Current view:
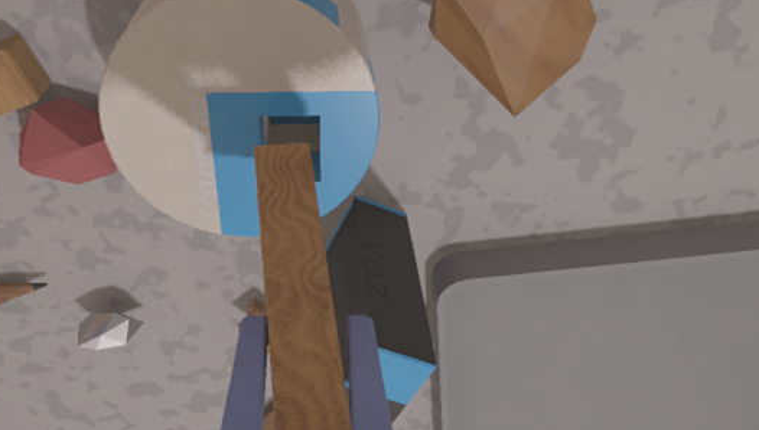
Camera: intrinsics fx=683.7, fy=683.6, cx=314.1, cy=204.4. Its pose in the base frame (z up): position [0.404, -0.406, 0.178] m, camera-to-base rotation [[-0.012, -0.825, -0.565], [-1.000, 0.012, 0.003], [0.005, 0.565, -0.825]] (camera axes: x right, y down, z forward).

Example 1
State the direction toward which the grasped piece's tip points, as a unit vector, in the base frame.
[0.30, 0.11, -0.95]

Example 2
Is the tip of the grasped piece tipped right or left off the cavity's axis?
Left

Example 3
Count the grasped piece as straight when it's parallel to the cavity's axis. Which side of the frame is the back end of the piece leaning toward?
Right

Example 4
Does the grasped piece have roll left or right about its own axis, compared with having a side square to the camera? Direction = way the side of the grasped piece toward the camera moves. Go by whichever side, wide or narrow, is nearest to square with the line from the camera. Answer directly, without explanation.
Right

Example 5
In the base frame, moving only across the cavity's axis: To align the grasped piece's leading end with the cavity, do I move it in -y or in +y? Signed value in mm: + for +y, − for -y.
-1.6

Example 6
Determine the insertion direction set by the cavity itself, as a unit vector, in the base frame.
[0.00, 0.00, -1.00]

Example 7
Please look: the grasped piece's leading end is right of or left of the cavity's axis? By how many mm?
Left, 1.8 mm

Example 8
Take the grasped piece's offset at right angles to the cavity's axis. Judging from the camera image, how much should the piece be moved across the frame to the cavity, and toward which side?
1.8 mm toward the right

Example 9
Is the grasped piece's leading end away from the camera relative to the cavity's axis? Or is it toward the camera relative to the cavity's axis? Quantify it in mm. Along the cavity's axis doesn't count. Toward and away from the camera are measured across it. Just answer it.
Toward, 2.3 mm

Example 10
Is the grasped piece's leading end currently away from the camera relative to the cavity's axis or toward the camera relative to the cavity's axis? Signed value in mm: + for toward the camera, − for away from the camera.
2.3

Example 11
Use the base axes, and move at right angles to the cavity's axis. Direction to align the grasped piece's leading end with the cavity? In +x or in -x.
-x

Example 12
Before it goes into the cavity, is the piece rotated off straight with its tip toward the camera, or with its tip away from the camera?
It's rotated with its tip toward the camera.

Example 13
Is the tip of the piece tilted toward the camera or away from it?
toward

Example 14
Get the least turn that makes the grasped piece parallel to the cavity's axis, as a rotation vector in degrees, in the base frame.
[-6, 18, 0]

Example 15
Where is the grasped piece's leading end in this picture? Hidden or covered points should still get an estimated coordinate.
(281, 166)

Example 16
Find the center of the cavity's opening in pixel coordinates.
(290, 150)

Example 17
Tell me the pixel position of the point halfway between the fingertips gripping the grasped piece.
(307, 327)

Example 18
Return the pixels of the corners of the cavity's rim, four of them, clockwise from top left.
(258, 116), (320, 115), (320, 181), (262, 182)

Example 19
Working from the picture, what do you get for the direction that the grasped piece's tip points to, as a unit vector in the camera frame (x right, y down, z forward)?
[-0.11, -0.78, 0.61]

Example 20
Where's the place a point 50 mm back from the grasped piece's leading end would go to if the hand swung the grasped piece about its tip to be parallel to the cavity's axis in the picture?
(270, 327)

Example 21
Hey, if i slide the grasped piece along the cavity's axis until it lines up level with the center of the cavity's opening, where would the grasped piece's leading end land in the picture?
(283, 141)

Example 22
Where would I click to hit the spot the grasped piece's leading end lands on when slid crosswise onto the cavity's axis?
(289, 175)
